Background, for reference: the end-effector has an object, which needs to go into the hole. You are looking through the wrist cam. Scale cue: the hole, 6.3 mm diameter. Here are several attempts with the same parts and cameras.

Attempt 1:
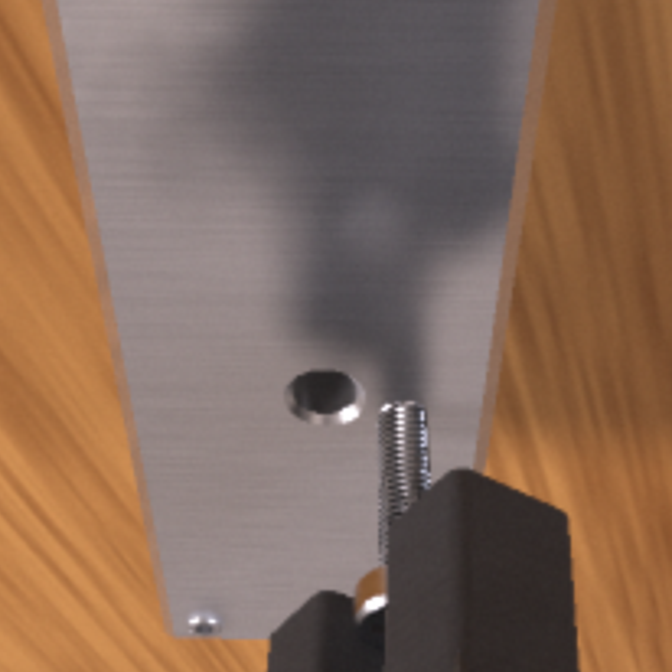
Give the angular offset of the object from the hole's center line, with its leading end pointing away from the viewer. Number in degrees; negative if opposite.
2
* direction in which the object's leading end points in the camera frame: [0.01, -0.80, 0.59]

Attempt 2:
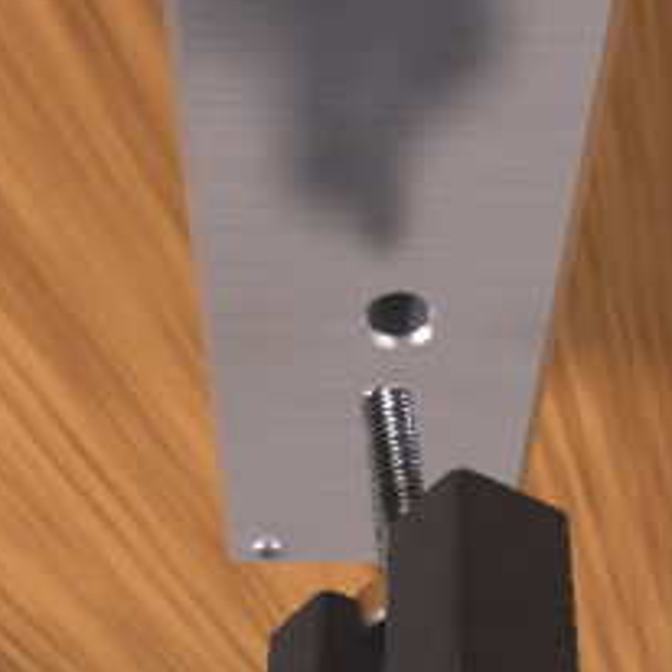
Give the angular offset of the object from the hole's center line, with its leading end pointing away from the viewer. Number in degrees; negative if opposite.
-5
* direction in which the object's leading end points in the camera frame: [-0.09, -0.87, 0.48]

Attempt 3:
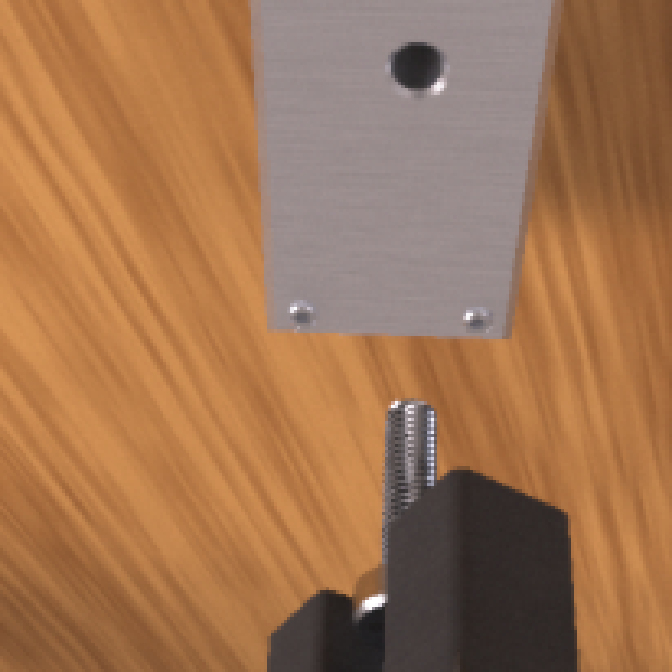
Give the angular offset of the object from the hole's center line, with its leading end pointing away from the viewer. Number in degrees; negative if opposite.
0
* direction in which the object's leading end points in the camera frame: [0.05, -0.81, 0.58]

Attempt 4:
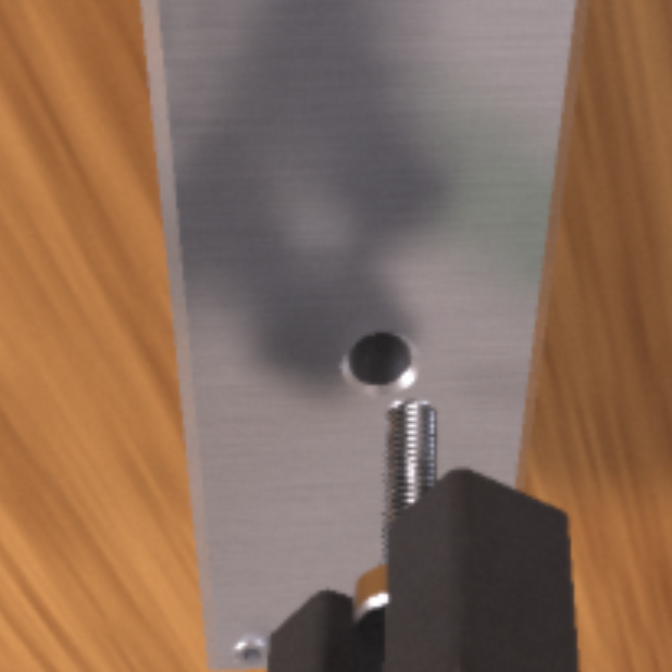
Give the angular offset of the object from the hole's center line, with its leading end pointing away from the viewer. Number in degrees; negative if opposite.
-9
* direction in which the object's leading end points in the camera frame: [0.05, -0.81, 0.58]

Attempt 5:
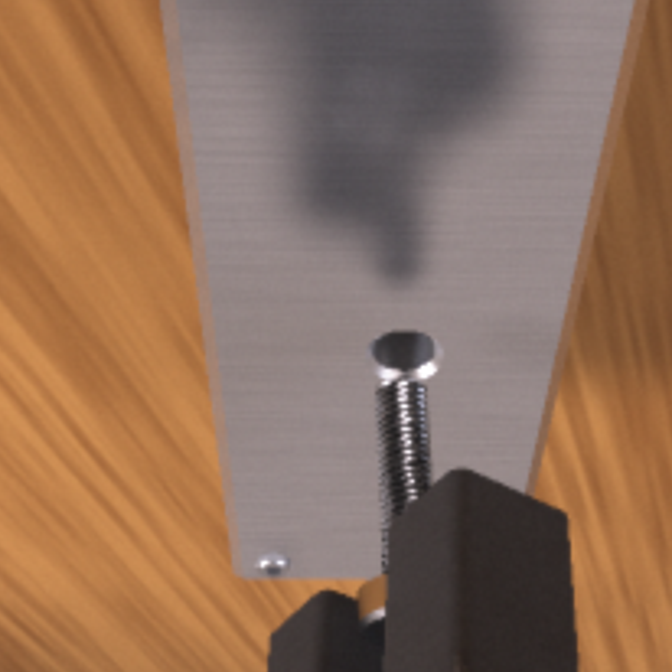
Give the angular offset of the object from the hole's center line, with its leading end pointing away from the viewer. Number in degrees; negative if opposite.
-5
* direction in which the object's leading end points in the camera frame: [-0.02, -0.90, 0.43]

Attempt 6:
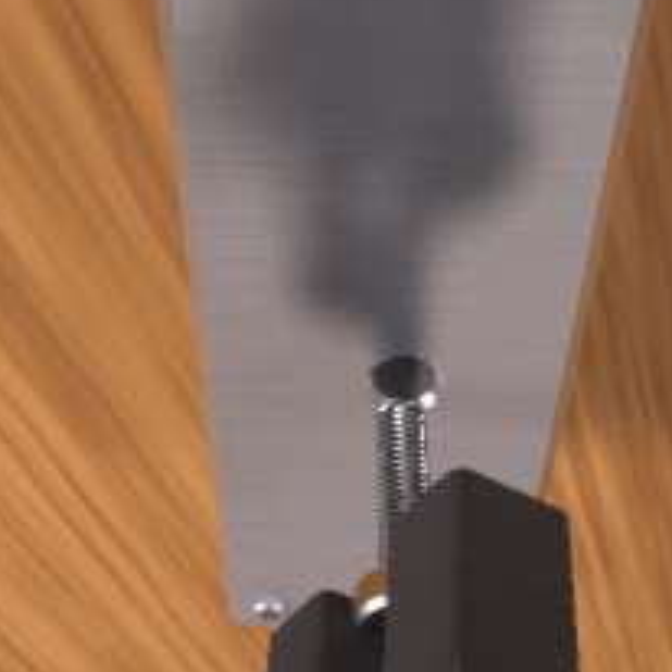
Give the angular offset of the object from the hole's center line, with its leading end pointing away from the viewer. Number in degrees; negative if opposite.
1
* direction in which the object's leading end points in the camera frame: [0.00, -0.81, 0.59]
